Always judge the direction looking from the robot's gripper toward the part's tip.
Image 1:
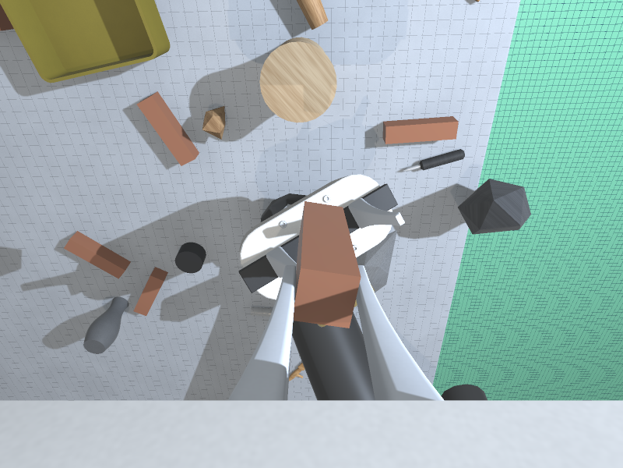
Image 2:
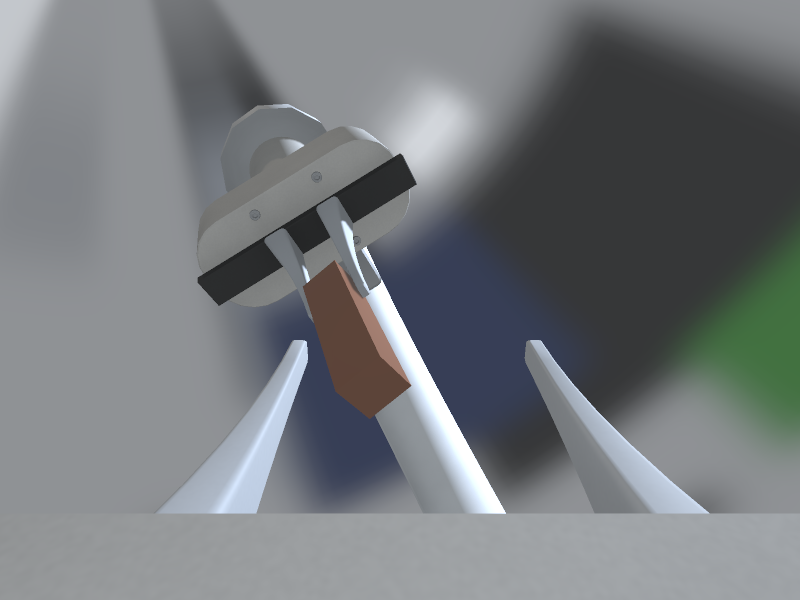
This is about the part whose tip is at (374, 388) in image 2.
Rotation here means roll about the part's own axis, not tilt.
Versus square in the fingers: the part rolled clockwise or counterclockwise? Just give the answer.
Clockwise

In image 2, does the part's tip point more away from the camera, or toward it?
Toward

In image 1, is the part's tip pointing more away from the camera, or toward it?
Away
